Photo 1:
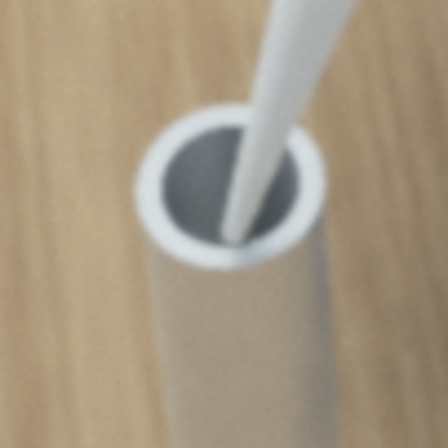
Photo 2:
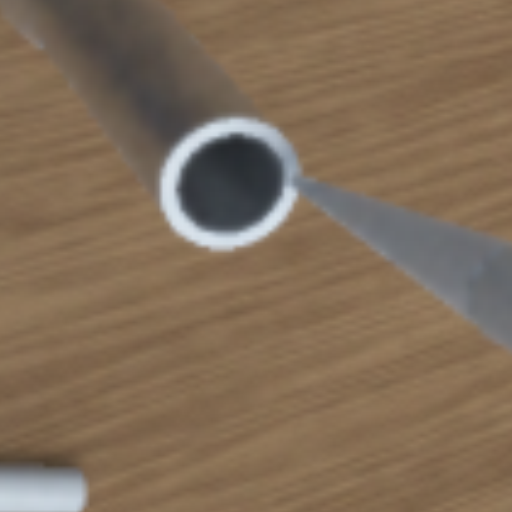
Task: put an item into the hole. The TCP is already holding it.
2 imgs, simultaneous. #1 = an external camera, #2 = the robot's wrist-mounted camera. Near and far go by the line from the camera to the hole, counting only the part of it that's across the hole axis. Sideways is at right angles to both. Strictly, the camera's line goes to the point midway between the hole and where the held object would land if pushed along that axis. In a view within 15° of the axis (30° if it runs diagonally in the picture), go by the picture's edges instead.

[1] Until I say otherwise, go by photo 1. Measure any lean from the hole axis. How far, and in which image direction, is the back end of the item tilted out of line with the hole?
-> 13° to the right
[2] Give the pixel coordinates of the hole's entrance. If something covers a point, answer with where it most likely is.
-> [230, 184]
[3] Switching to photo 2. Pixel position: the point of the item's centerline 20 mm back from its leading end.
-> [373, 221]
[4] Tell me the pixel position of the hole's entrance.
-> [231, 184]
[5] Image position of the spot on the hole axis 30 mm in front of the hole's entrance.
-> [345, 324]
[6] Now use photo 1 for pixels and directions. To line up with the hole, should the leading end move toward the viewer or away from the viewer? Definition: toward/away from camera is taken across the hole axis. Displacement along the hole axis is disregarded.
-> away
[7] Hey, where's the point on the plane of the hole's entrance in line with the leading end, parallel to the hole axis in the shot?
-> [234, 253]
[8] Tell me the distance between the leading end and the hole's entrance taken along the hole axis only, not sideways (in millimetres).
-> 2.4
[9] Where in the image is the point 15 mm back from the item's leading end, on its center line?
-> [271, 121]
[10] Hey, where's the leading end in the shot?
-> [232, 235]
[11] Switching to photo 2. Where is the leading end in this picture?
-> [297, 182]
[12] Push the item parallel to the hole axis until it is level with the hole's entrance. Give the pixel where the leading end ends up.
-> [288, 172]
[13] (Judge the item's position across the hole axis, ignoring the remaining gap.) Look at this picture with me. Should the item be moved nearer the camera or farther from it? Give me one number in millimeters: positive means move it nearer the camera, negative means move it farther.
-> +2.8 mm
